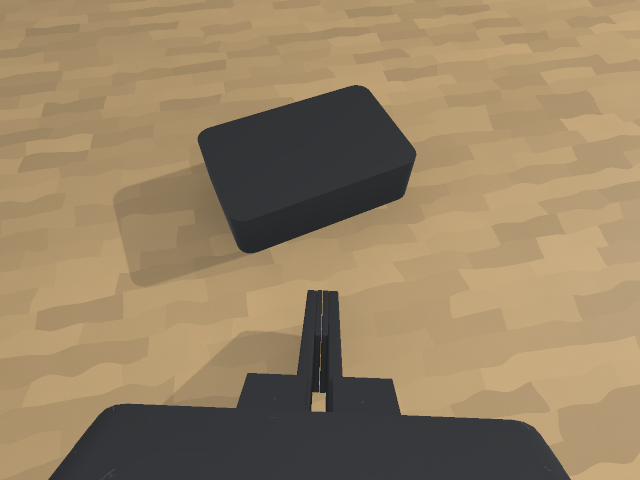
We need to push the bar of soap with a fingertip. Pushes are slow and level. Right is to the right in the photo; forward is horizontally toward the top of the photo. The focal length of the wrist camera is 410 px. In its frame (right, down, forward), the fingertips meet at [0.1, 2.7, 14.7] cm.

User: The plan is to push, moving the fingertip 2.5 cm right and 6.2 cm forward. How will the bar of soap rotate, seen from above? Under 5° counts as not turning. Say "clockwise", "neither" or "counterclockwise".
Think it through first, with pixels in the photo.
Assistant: The push goes from [322, 314] to [378, 180].
In the photo, it goes mostly up.
The center of mass is at [306, 164]. Projected to the push's height, it's at [306, 171].
The push's line passes right of the center of mass.
Pushing up, right of the center of mass, turns it counterclockwise.
Answer: counterclockwise
